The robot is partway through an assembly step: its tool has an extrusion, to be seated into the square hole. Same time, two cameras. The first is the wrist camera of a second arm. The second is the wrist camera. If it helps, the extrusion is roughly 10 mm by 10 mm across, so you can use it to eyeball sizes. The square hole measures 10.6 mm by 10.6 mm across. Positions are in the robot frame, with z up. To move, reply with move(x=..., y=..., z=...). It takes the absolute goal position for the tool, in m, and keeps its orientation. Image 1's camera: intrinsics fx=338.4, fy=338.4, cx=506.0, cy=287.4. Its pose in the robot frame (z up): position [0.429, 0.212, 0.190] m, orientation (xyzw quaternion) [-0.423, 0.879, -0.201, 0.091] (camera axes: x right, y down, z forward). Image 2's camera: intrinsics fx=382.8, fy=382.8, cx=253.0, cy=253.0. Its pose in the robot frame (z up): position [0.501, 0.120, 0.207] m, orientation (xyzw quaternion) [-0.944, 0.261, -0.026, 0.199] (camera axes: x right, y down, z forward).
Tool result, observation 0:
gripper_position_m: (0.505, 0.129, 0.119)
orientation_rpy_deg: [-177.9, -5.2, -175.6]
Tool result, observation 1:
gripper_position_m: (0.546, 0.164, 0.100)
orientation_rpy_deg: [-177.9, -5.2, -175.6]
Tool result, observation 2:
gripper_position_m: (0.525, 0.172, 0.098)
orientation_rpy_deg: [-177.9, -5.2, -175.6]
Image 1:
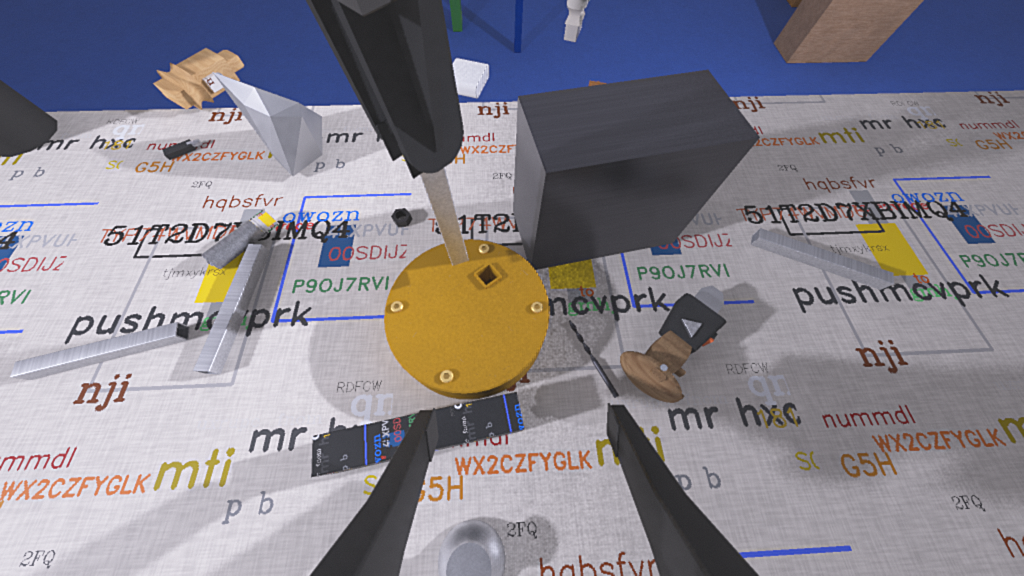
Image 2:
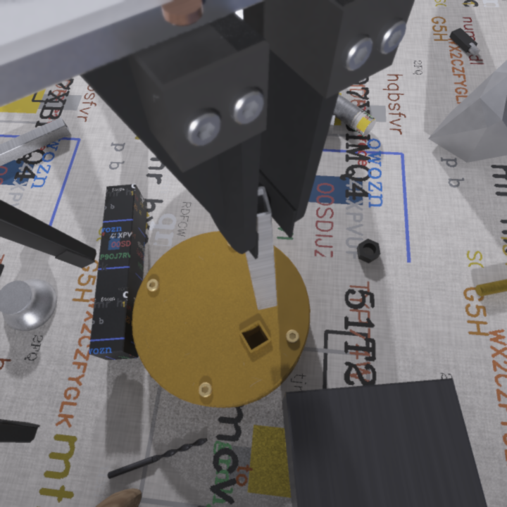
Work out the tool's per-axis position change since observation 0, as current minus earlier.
(0.020, 0.043, -0.021)
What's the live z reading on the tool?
0.098
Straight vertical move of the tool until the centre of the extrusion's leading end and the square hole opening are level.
move(x=0.525, y=0.172, z=0.082)
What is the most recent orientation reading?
[-177.9, -5.2, -175.6]
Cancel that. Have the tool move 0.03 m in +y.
move(x=0.525, y=0.202, z=0.098)
